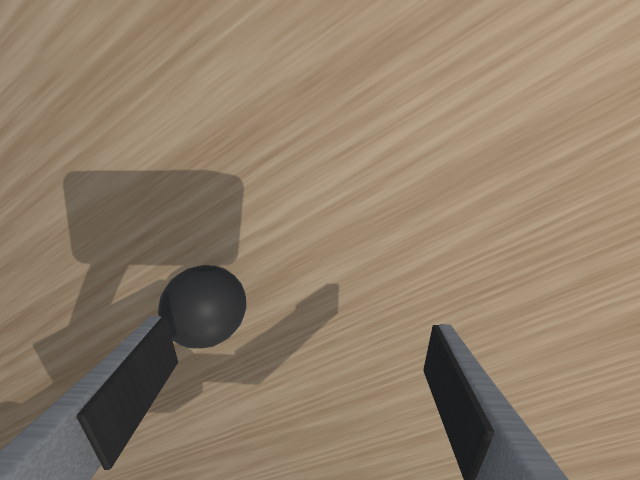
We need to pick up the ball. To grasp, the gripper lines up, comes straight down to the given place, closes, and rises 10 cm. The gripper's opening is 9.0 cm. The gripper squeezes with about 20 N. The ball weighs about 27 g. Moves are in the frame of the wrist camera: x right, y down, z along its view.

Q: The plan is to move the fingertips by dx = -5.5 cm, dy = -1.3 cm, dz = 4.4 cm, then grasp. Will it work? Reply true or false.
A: true

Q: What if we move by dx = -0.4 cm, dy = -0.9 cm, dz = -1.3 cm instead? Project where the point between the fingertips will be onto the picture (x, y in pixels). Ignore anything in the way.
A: (283, 329)

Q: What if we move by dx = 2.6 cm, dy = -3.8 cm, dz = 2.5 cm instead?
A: (360, 237)

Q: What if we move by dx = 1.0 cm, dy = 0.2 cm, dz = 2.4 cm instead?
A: (325, 328)

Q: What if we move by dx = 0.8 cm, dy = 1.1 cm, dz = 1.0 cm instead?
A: (320, 361)
